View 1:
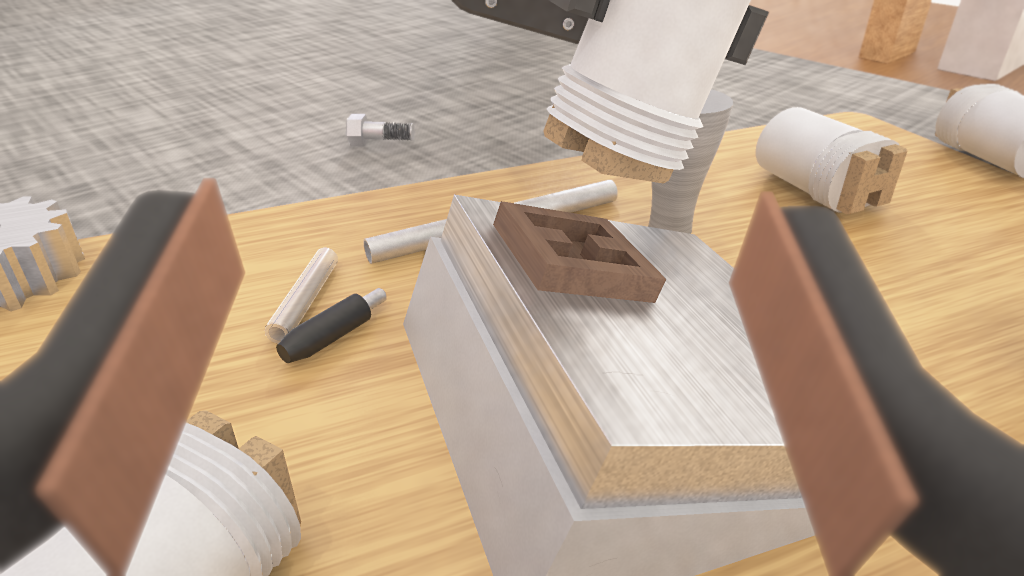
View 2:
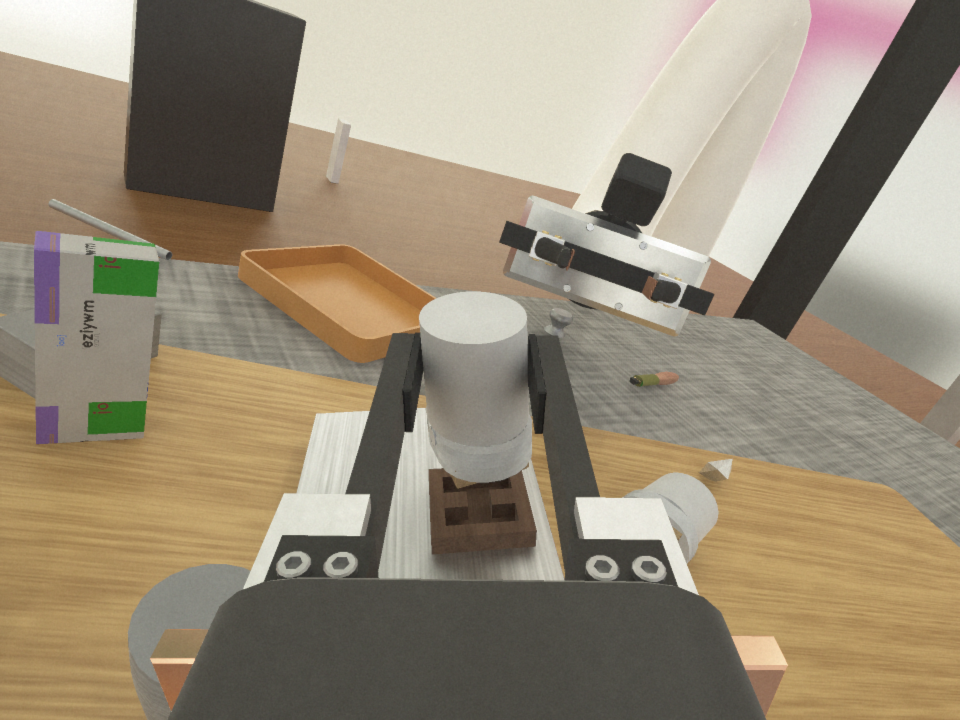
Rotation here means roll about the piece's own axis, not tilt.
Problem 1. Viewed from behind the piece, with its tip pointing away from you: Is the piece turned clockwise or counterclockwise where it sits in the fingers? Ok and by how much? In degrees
Counterclockwise, 20.6°

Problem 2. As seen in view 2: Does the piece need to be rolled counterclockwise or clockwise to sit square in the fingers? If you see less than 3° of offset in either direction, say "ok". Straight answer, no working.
Clockwise
